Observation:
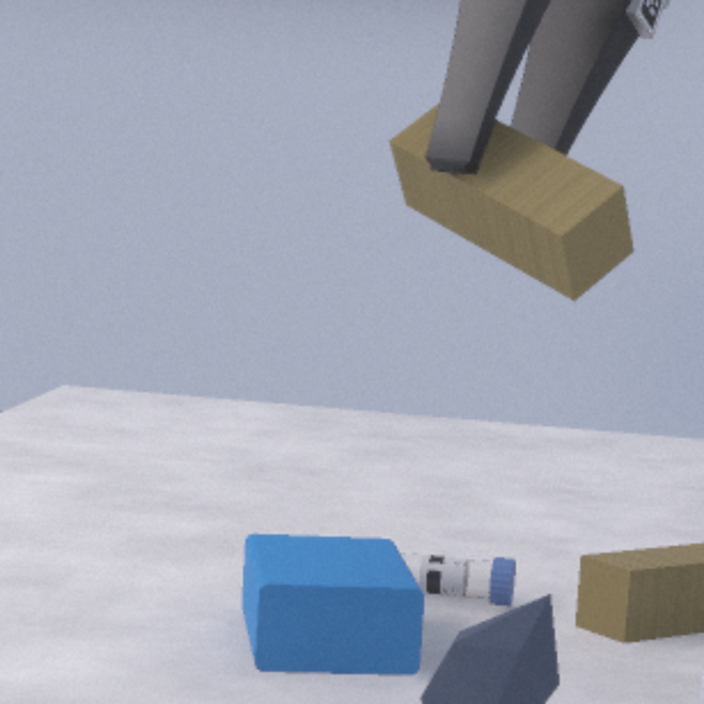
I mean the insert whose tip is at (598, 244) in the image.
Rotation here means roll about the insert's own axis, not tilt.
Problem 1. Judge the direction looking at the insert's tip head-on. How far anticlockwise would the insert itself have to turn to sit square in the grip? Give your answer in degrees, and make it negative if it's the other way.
21.5
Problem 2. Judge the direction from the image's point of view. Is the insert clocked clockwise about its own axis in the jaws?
yes
